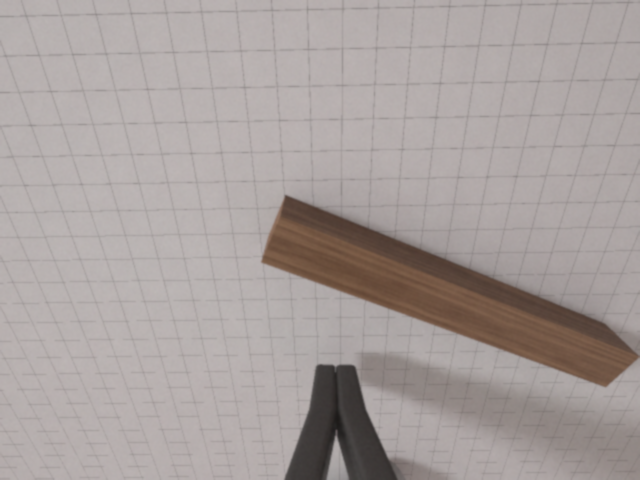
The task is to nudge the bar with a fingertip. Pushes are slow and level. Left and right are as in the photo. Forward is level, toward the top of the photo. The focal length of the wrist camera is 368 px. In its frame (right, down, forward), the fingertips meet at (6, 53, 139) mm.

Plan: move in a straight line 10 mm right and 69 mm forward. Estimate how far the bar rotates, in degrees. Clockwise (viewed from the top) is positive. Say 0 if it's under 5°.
28

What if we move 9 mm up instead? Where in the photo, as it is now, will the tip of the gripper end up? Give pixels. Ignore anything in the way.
(335, 400)

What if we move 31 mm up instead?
(338, 462)
